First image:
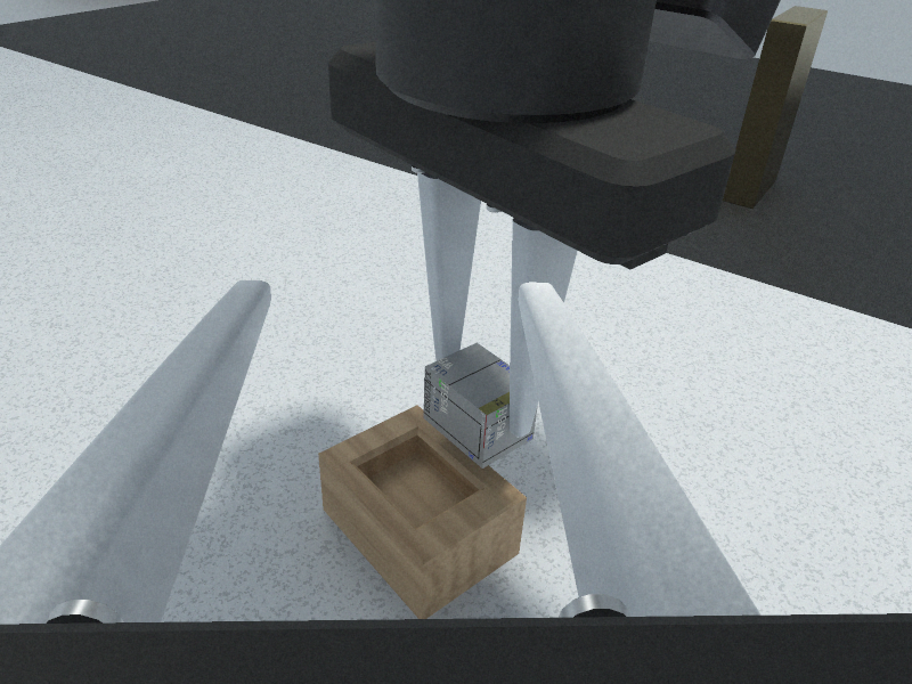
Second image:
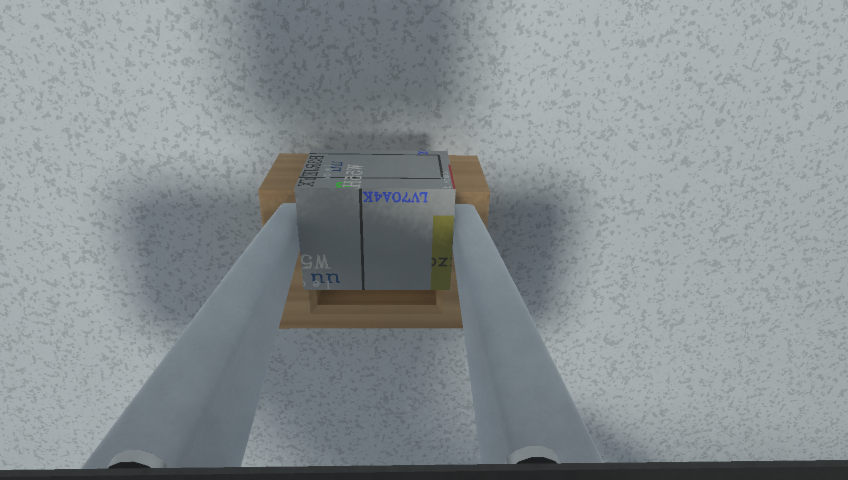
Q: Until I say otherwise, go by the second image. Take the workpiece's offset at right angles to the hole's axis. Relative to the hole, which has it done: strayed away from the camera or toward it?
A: toward
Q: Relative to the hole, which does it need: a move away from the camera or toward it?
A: away
